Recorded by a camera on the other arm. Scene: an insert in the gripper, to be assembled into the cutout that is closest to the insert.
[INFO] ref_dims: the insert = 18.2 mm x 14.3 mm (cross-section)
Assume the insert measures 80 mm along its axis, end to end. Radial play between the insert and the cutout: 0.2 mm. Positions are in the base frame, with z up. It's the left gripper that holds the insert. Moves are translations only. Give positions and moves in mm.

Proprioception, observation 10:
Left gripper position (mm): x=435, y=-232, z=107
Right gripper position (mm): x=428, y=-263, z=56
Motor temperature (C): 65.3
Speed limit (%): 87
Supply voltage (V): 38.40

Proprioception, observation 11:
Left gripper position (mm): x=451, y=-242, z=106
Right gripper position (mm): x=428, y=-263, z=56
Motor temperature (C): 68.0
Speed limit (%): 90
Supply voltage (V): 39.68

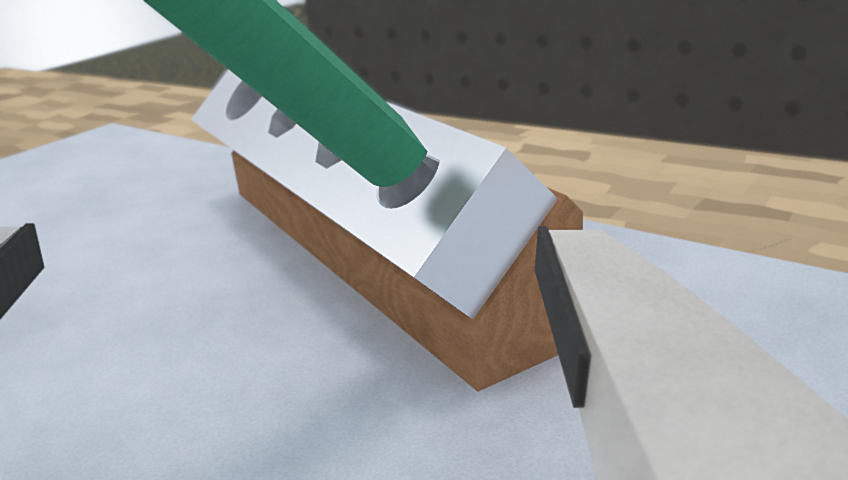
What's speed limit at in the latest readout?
90%
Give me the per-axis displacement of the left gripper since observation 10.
x=16, y=-10, z=-1
